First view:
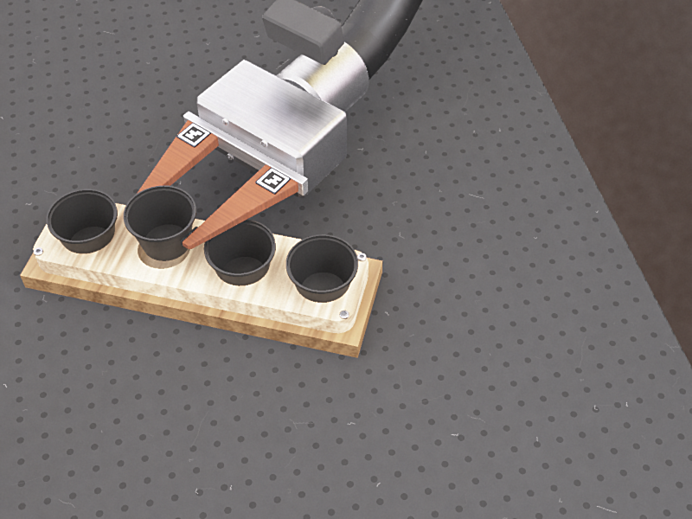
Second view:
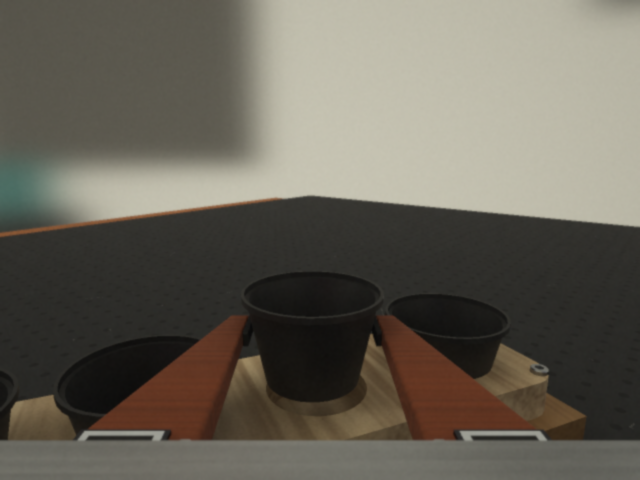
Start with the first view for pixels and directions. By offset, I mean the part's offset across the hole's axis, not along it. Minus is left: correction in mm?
-2.5 mm
